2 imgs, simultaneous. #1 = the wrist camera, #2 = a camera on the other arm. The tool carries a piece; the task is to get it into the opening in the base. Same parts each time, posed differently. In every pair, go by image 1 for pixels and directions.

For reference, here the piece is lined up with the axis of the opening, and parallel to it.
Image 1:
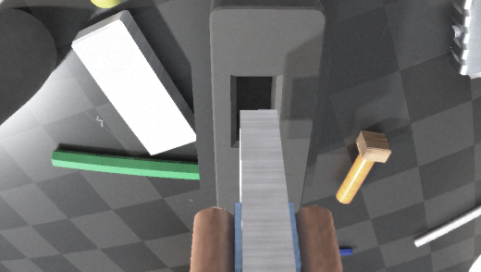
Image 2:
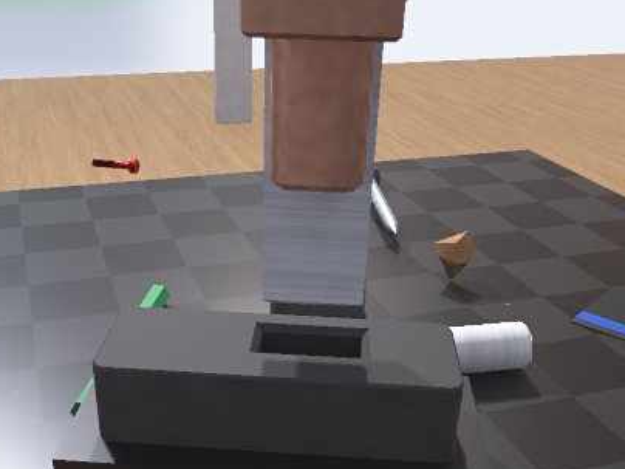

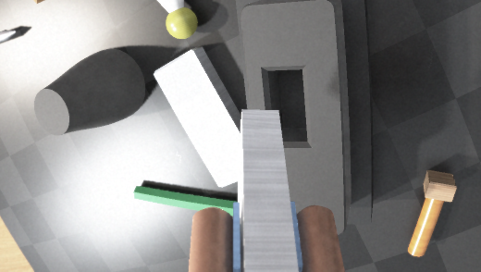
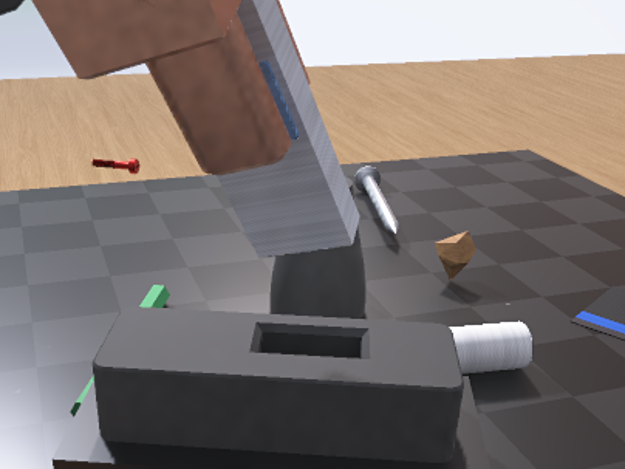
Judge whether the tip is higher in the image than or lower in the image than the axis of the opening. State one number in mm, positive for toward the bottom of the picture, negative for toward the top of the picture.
1

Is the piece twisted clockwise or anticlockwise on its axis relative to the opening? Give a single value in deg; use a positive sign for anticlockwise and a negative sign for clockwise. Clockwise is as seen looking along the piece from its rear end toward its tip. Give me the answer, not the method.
-12

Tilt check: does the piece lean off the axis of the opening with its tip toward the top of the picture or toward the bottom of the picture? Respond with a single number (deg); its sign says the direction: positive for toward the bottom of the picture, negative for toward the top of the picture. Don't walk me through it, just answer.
-19

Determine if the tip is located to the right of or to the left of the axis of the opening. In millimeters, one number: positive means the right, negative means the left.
-3
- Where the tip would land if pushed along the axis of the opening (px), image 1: [277, 111]
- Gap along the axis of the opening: 23 mm

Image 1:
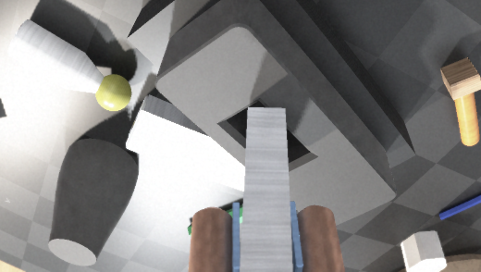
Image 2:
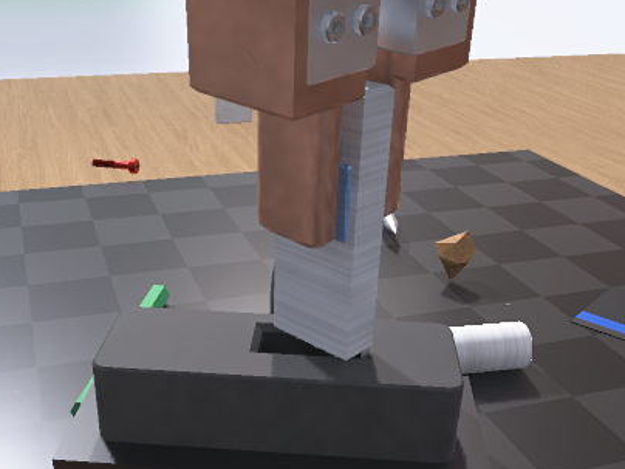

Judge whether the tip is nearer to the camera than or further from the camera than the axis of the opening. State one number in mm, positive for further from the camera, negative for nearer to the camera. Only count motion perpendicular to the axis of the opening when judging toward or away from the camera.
-2

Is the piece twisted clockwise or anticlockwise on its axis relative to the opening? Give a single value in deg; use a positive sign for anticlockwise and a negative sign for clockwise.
-39

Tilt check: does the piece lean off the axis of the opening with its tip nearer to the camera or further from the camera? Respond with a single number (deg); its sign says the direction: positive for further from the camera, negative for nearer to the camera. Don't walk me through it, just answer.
0

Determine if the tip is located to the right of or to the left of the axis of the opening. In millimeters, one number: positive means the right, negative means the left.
-1
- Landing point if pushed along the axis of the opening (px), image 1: [264, 135]
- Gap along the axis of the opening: 0 mm

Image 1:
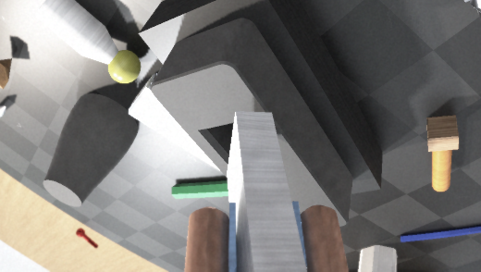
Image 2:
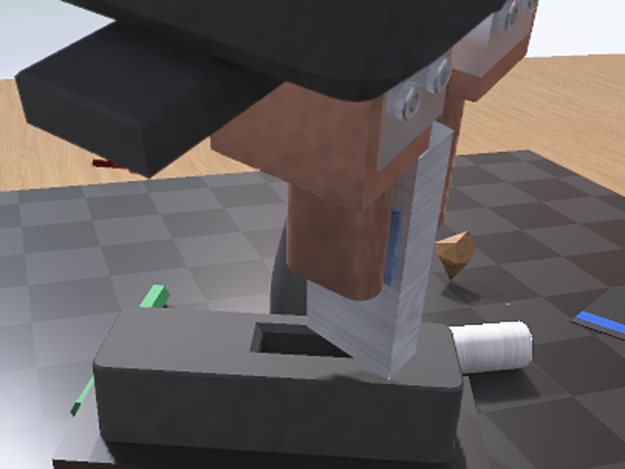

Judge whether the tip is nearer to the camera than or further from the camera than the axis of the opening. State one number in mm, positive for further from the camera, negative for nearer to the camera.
-15

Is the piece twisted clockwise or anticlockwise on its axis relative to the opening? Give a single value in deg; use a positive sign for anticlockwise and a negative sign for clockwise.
-38

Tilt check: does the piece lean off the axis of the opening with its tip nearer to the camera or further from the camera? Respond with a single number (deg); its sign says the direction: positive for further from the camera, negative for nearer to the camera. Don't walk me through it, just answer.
14

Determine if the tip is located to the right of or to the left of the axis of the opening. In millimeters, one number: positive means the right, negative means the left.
1
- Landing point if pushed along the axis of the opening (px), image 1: [253, 125]
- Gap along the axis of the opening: 6 mm

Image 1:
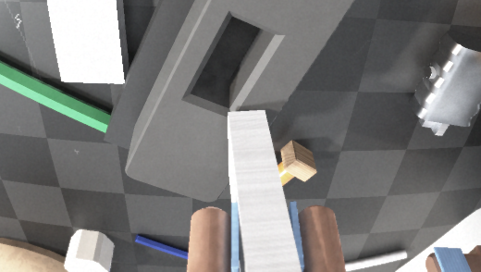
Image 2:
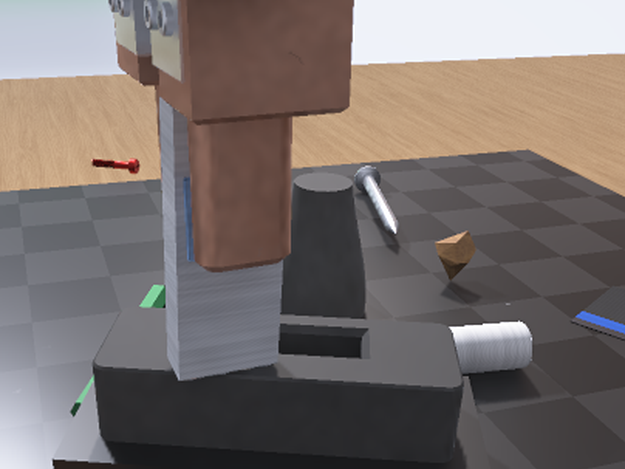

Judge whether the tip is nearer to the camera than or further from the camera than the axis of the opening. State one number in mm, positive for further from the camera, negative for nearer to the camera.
22

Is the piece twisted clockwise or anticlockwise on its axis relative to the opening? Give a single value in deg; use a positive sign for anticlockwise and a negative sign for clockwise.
27

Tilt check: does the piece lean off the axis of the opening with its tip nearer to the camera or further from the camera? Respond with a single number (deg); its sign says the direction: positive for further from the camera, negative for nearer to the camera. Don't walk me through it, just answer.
0

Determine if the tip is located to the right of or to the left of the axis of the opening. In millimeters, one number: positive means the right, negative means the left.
2
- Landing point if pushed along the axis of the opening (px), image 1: [245, 140]
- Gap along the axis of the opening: 0 mm

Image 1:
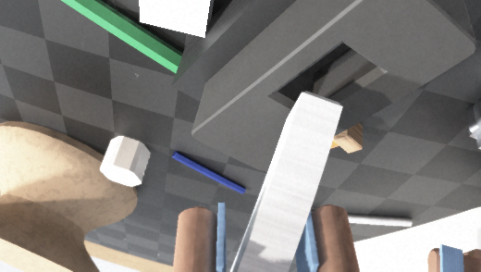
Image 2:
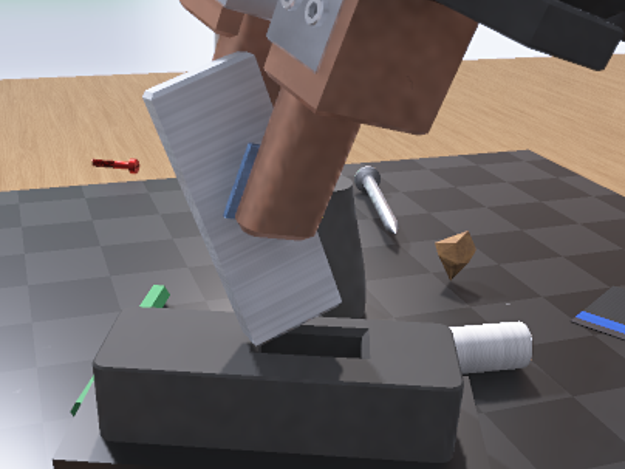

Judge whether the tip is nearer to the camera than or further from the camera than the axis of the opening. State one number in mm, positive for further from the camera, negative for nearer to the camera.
3

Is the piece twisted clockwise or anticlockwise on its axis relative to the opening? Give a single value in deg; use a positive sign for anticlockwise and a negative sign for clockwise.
26

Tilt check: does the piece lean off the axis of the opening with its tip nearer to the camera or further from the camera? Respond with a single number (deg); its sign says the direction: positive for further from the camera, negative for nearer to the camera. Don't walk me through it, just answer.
-17

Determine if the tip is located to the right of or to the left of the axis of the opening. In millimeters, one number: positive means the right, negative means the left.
-2
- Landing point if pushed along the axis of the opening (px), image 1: [314, 93]
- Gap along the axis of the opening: 5 mm
